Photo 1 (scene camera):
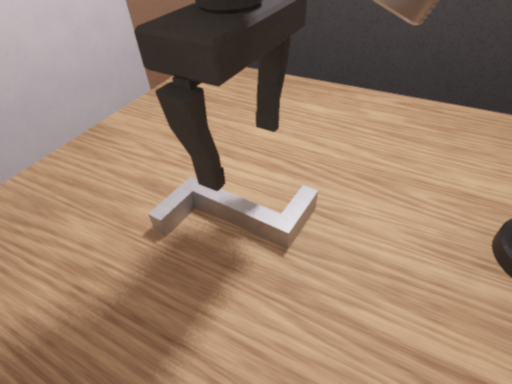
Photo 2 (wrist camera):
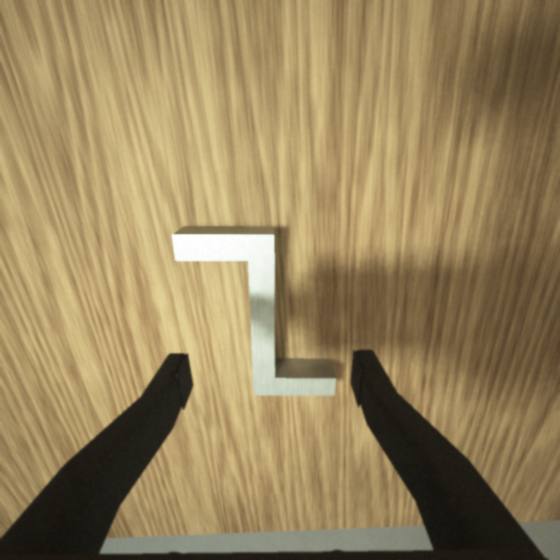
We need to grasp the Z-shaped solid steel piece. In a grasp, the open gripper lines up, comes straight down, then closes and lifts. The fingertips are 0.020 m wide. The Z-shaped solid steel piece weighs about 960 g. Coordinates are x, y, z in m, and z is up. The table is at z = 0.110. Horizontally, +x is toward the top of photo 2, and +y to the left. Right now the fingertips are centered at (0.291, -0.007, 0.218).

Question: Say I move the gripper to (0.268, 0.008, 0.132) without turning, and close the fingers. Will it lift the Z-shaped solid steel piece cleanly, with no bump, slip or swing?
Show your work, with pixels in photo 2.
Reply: Open fingertips: (205, 322) and (307, 320)
Their height above the table: 0.022 m
Way in: clear.
The fingers overlap it by 0.005 m from their tips.
Width at the pads: 0.018 m
Once gripped, the pads press on it head-on.
Weight: about 960 g
Center of mass: (263, 315), 0.000 m horizontally from the middle of where it's gripped
The pads can hold that.
Answer: Yes.
